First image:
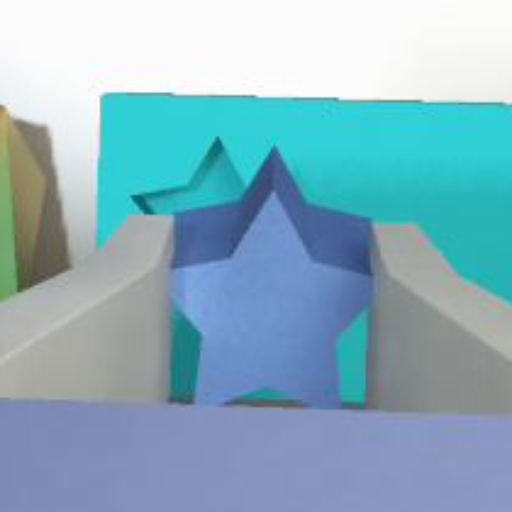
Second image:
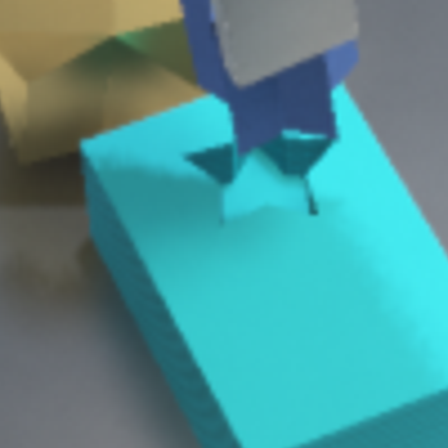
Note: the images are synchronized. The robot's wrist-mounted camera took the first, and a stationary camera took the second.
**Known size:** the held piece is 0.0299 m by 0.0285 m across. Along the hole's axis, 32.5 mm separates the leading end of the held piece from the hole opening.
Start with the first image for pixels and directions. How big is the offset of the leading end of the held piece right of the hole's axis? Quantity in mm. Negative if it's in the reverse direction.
+9.7
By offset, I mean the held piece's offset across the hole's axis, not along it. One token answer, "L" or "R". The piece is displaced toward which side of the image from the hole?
R
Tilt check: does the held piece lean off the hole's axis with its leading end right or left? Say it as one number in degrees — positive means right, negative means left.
+0.6
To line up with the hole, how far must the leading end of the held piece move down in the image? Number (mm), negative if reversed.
+0.5
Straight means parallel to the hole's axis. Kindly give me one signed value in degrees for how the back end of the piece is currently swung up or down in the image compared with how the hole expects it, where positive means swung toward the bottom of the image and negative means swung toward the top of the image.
+5.5°
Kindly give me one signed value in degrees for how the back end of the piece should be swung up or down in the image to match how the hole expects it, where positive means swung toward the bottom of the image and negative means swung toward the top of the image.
-5.5°
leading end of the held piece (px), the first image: (271, 247)
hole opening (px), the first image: (215, 227)
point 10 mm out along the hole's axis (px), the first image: (213, 233)
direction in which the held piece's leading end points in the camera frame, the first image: [0.03, -0.04, 1.00]
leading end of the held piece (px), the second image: (281, 94)
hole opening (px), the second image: (262, 168)
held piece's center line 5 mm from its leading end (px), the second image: (278, 77)
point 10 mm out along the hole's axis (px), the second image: (260, 135)
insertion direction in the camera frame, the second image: [0.07, 0.67, 0.74]
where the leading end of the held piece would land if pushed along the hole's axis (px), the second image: (286, 202)
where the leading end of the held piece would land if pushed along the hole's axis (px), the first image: (270, 224)
